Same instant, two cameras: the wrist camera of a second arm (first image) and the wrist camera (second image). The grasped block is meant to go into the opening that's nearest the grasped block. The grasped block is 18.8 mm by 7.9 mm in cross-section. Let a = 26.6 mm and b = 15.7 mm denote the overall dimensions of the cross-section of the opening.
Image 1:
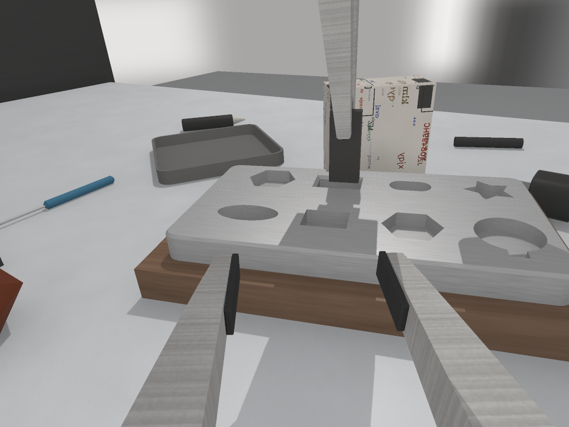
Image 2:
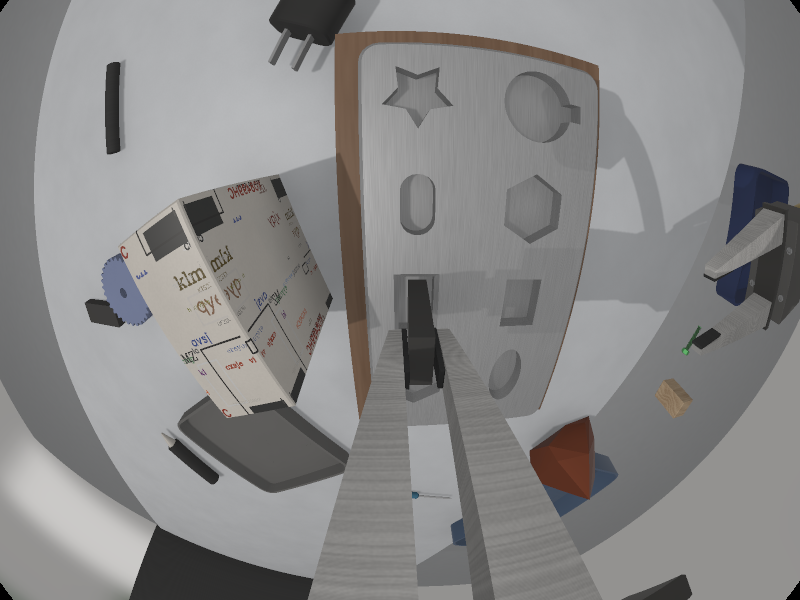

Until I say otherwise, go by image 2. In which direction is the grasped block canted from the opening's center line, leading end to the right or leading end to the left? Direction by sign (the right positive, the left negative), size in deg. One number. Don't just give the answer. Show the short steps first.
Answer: Leading end at (416, 299)
30 mm back along its center line: (419, 336)
If it were straight, that would be at (423, 336)
The difference has a component of 3.7 px to the left
At about 2.84 px/mm, that's 3.7 / 2.84 = 1.3 mm
Its rear end leans asin(1.3 / 30) = 2° that way, so its leading end points to the right
Answer: +2
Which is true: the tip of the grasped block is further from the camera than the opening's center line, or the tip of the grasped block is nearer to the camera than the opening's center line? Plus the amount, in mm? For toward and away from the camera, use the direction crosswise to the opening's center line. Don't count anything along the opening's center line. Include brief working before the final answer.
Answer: Image 2: leading end at (416, 299), opening at (416, 305)
Image 1: leading end at (344, 180), opening at (338, 181)
Let g be the gap along the axis, d the offset away from image 2's camera, and s the offset to the right in image 2
s ≈ 0.7 mm
In image 2 it looks -2.8 mm out along the axis: 0.47 g + 0.88 d = -2.8
In image 1 it looks 1.0 mm out along the axis: 0.92 g - 0.02 d - 0.4 s = 1.0
Solving: g = 1.3 mm, d = -3.9 mm
Answer: nearer, 3.9 mm
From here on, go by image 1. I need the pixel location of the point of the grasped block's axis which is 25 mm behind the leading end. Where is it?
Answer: (345, 142)
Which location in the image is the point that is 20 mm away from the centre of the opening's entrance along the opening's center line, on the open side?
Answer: (338, 152)
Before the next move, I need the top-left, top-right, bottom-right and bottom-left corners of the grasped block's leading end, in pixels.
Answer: (330, 177), (359, 179), (358, 183), (328, 181)
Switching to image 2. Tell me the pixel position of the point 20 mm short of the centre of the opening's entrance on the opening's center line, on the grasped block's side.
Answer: (420, 329)
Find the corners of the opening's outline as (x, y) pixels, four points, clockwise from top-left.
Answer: (398, 278), (434, 278), (432, 330), (398, 331)
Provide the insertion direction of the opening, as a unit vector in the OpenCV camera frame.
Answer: [-0.03, -0.44, 0.90]
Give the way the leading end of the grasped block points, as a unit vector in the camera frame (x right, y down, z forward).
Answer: [0.02, -0.44, 0.90]
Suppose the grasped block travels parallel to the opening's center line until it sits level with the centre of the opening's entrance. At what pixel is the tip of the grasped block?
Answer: (416, 297)
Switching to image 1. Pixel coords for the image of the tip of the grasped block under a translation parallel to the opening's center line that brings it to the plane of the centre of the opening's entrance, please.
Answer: (344, 182)
